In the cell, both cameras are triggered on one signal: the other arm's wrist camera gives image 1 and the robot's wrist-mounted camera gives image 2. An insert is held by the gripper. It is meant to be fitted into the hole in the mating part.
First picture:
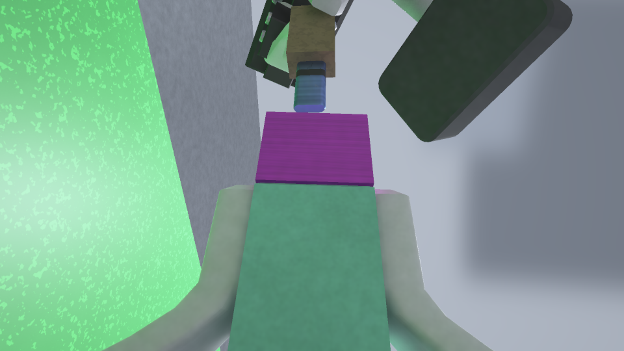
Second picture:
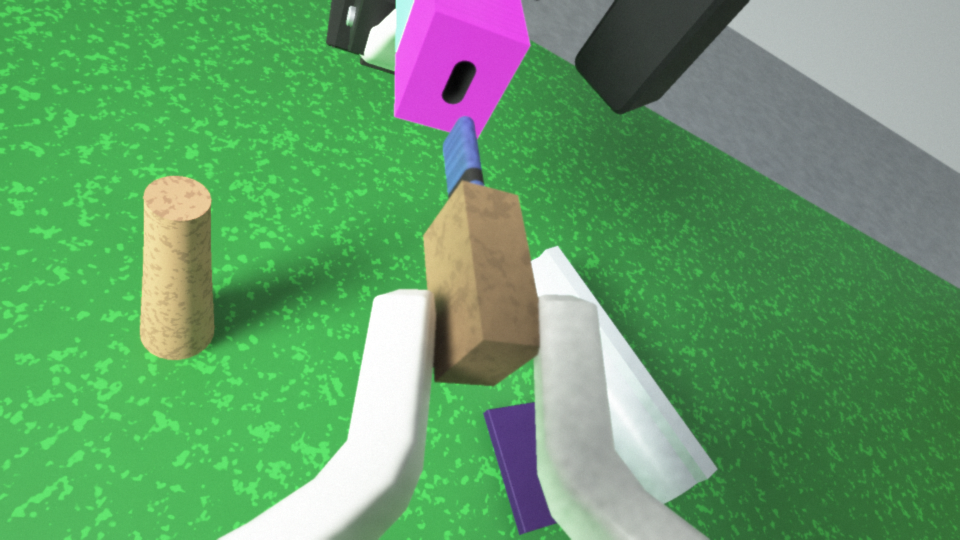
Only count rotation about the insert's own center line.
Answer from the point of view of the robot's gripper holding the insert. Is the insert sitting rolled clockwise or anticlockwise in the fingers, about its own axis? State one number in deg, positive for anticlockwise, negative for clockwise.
-28

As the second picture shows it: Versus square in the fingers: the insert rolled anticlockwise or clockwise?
Clockwise

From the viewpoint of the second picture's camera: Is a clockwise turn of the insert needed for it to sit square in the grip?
No
